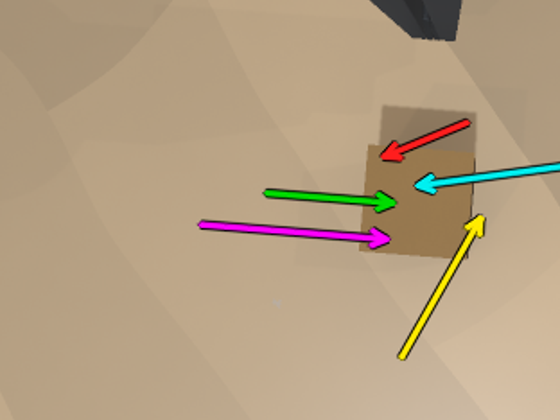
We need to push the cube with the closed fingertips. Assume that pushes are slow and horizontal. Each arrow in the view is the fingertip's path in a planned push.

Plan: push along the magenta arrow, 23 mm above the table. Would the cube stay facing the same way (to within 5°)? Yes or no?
No
